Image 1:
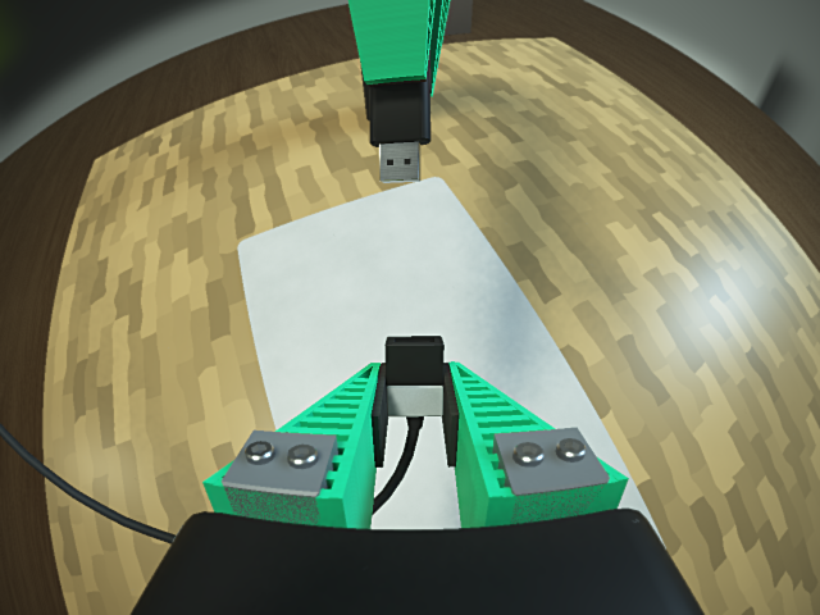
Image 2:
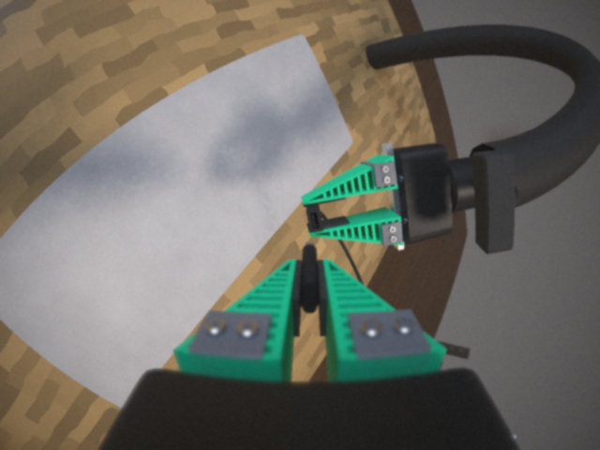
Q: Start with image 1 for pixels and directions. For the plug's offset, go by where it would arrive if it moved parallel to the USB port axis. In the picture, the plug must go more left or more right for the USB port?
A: More right

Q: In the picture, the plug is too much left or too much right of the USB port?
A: Too much left

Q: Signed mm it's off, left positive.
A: 3.6 mm

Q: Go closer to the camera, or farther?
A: Closer.

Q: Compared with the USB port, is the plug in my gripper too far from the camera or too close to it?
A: It's too far from the camera.

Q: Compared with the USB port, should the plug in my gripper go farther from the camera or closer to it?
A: It should go closer to the camera.
